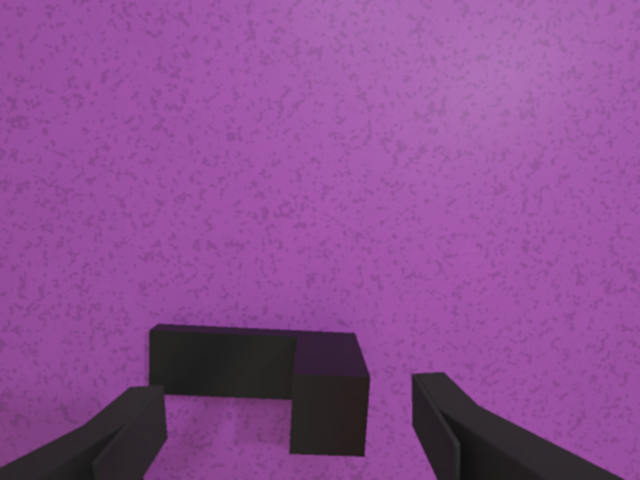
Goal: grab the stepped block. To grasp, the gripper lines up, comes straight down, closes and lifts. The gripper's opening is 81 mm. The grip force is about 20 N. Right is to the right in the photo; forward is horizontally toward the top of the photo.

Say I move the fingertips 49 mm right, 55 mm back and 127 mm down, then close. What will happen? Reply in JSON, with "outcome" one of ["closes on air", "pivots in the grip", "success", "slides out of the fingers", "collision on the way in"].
{"outcome": "collision on the way in"}

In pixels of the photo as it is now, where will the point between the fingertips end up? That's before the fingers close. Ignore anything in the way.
(368, 373)

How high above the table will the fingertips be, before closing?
34 mm

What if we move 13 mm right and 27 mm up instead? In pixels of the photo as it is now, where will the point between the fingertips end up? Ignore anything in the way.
(333, 469)

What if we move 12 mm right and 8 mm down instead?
(324, 391)
